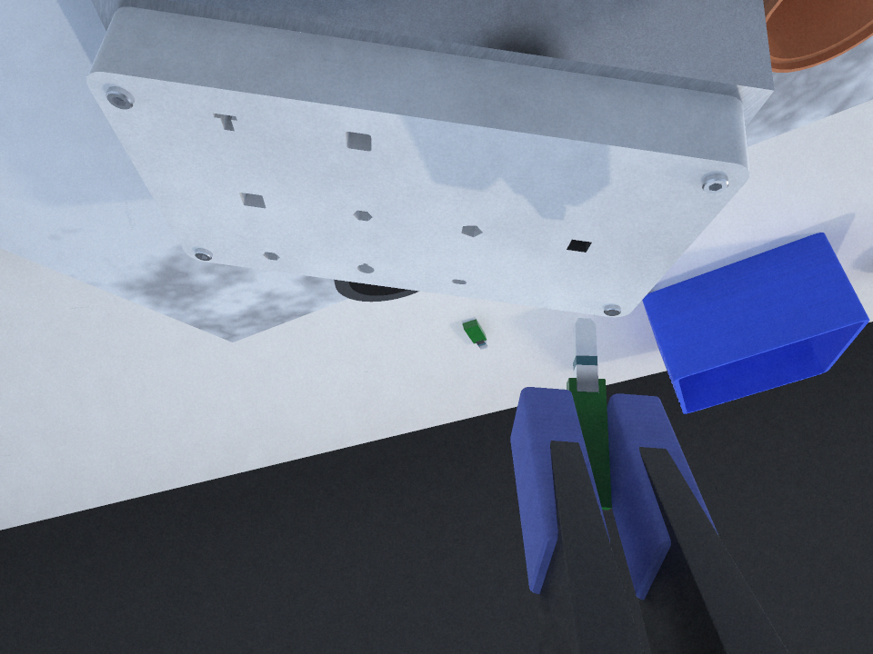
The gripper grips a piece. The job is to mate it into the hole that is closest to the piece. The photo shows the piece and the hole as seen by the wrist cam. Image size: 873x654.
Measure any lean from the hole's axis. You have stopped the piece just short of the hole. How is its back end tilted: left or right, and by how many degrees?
Right, 3°
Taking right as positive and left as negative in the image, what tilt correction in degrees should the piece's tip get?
3°
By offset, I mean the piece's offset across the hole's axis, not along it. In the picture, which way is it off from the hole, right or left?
right
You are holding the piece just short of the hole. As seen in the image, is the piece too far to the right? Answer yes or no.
Yes
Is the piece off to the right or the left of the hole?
It's off to the right.
